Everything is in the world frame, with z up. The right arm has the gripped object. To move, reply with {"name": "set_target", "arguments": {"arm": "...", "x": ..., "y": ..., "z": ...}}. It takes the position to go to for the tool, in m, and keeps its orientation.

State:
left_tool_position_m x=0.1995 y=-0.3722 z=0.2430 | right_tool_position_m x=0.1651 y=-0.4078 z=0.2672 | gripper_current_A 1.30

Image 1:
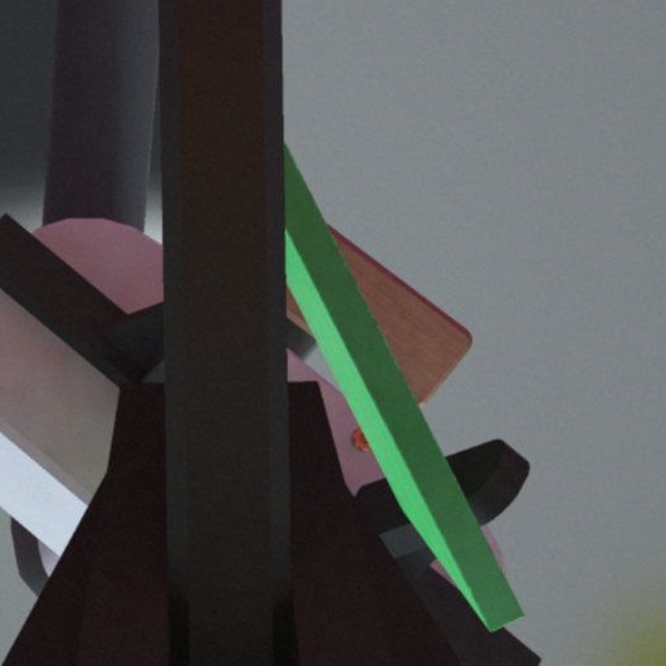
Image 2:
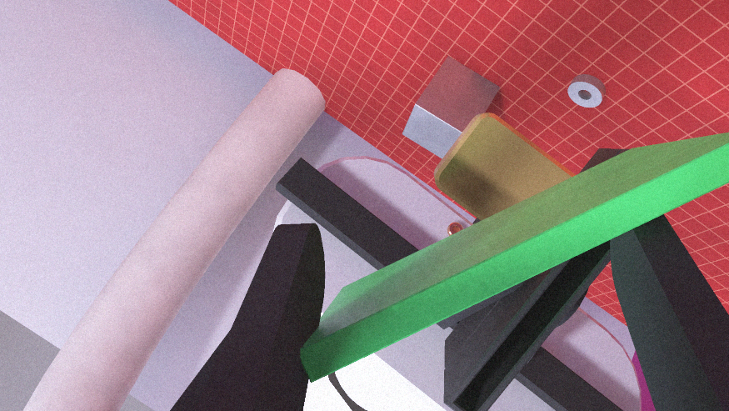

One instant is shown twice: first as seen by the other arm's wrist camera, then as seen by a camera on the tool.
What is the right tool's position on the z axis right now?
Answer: 0.2672 m
